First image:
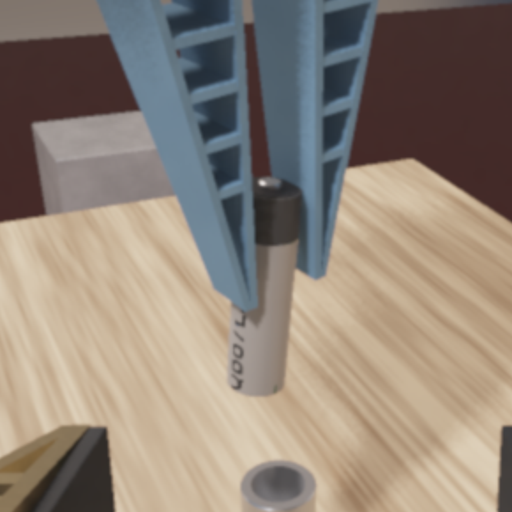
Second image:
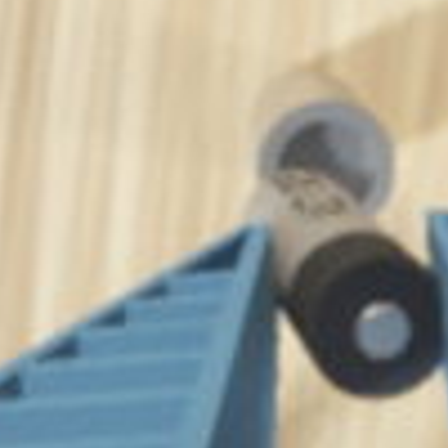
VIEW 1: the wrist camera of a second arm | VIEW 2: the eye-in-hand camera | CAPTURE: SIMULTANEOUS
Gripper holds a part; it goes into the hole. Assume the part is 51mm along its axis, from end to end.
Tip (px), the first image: (255, 382)
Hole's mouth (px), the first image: (278, 483)
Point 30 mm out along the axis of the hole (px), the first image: (277, 393)
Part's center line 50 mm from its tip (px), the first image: (270, 186)
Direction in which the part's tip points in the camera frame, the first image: [-0.11, 0.87, 0.48]
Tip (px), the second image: (295, 225)
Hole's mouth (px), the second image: (327, 169)
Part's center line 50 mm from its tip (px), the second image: (381, 329)
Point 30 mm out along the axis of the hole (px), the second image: (345, 208)
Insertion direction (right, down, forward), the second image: [-0.16, -0.23, 0.96]
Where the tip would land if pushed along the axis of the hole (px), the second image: (281, 176)
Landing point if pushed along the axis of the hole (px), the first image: (258, 494)
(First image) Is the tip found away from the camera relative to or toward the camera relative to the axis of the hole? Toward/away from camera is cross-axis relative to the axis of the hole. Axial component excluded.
Toward
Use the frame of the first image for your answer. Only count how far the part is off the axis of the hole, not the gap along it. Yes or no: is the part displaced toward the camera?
Yes
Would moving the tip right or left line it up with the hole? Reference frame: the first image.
Right
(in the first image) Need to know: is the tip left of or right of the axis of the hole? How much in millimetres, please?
Left, 5.4 mm
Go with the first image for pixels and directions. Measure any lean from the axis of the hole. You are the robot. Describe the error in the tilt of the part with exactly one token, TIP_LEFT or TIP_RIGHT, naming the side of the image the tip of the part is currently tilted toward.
TIP_LEFT
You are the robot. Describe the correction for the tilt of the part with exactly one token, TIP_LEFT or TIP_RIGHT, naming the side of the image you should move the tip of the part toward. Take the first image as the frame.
TIP_RIGHT
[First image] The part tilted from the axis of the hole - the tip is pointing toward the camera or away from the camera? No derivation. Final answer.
Toward
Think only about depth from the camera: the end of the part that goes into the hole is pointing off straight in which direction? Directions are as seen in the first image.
Toward the camera
